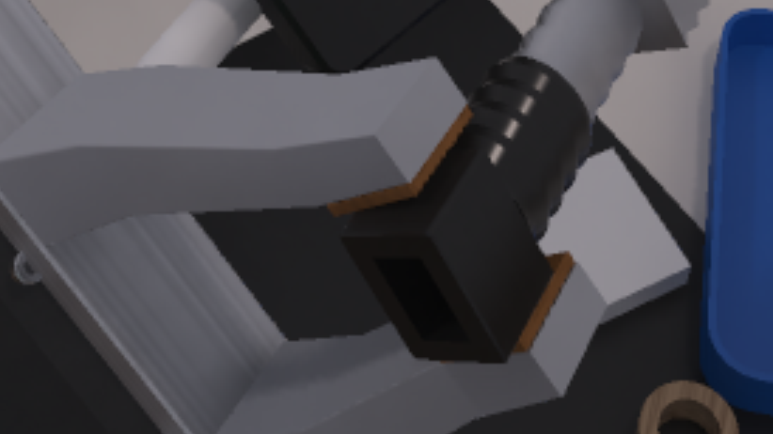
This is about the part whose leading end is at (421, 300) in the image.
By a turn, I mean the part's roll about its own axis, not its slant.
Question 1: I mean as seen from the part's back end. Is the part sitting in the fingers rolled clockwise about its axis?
No
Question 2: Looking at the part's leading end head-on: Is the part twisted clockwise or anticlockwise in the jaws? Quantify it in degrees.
Clockwise, 9°
